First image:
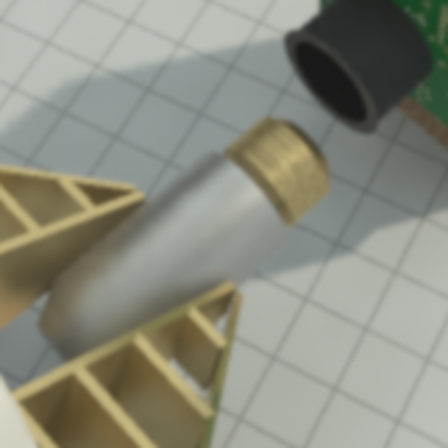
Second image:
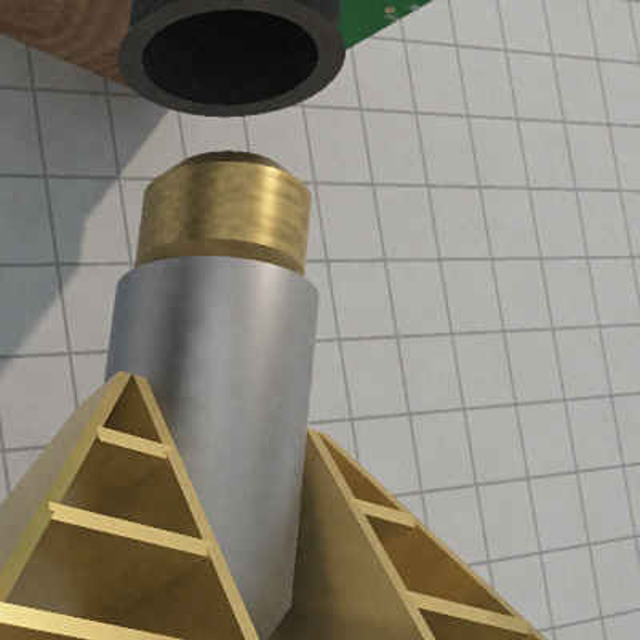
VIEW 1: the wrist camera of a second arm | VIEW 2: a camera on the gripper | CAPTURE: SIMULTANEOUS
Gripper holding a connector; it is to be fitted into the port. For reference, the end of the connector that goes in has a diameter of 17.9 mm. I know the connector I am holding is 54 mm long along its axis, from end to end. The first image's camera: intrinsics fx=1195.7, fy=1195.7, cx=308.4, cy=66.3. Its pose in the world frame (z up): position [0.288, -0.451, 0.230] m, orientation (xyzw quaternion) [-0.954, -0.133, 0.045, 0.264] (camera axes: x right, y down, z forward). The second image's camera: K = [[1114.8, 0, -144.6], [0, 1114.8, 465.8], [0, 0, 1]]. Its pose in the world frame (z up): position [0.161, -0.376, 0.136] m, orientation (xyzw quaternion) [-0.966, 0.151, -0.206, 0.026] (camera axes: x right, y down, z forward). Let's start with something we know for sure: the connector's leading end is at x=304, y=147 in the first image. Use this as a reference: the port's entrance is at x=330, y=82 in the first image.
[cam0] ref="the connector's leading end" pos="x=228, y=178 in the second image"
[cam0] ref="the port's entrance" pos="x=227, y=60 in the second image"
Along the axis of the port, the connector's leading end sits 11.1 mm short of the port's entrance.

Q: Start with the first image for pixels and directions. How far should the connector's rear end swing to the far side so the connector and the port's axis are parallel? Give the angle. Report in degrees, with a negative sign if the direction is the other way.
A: 0

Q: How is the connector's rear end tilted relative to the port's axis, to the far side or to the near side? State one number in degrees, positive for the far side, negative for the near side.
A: 0

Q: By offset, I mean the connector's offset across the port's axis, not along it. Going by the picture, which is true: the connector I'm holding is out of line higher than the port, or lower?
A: lower

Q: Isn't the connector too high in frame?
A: No

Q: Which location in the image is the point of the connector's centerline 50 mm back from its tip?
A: x=82, y=341

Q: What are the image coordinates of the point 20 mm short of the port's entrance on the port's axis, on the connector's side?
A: x=248, y=153

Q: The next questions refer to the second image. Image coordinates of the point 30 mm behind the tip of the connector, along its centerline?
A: x=199, y=436

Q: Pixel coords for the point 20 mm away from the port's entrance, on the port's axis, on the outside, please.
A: x=209, y=230

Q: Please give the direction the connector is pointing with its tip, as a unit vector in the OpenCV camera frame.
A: [0.17, -0.97, 0.19]

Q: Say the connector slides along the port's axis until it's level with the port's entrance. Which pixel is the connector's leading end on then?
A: x=237, y=88

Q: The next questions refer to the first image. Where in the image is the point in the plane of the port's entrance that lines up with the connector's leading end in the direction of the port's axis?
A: x=348, y=108
